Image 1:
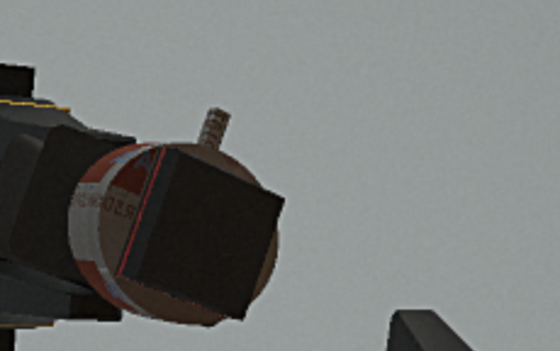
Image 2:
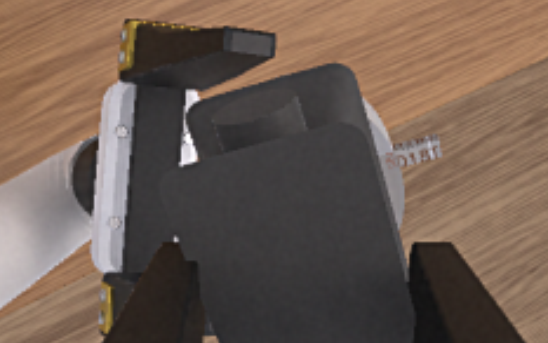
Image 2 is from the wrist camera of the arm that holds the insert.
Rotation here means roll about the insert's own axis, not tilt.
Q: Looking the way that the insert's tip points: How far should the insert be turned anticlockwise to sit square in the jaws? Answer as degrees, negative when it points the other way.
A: -17
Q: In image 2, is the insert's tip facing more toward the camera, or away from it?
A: Away
